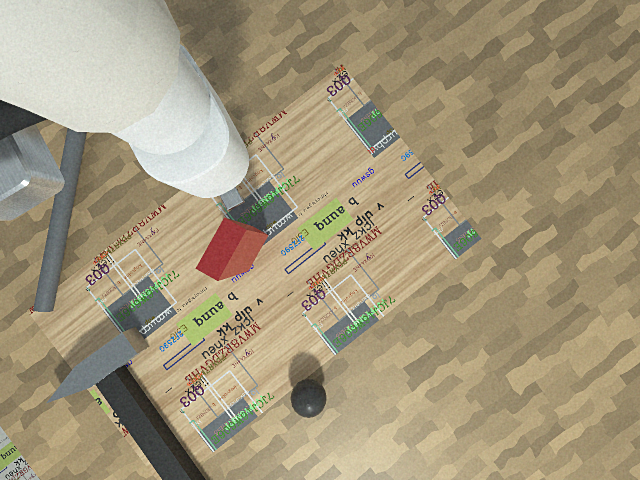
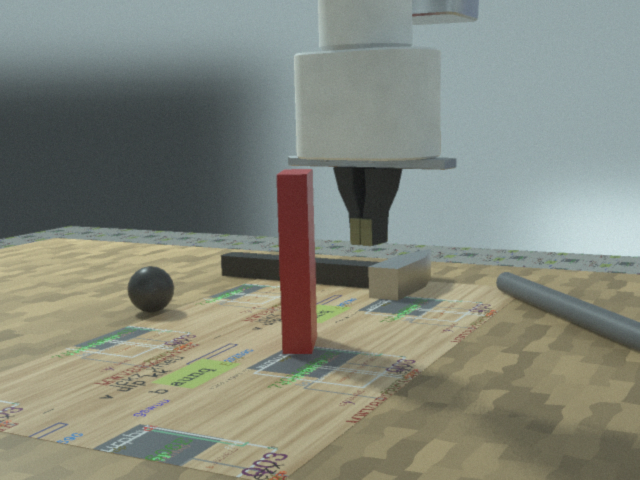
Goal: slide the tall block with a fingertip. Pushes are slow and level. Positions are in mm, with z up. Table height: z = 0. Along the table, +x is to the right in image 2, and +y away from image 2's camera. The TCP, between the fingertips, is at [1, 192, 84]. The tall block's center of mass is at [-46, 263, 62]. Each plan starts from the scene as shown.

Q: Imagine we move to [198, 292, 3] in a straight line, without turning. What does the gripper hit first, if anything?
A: The rod

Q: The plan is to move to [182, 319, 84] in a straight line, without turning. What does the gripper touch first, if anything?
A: Nothing

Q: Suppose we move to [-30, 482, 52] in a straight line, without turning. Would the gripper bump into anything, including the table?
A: Yes.

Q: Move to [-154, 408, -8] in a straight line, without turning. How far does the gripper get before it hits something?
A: About 22 mm
